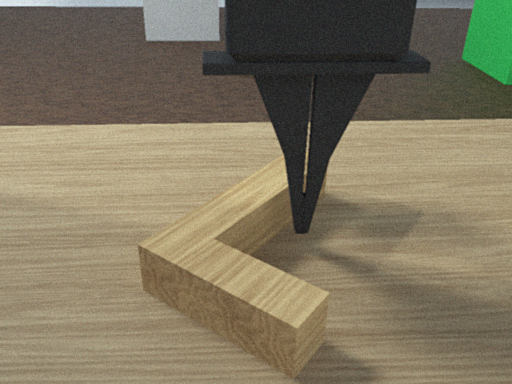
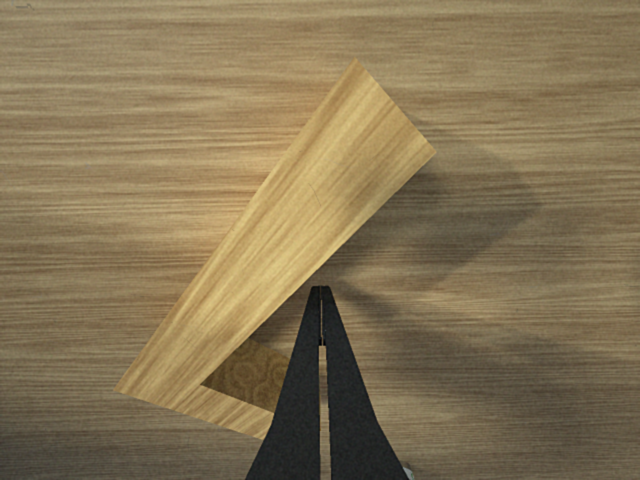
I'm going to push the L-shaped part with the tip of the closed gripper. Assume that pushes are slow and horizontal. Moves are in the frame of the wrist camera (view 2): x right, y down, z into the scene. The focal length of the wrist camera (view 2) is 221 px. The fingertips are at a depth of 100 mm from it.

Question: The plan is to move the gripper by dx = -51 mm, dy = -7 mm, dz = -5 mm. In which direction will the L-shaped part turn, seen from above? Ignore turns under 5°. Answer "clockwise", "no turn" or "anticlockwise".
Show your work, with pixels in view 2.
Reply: The push goes from [320, 288] to [202, 275].
In view 2, it goes mostly left.
The center of mass is at [247, 321]. Projected to the push's height, it's at [250, 311].
The push's line passes above the center of mass.
Pushing left, above the center of mass, turns it counterclockwise.
Answer: anticlockwise

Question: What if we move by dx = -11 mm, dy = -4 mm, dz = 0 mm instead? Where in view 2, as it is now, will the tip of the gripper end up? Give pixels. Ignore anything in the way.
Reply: [295, 280]
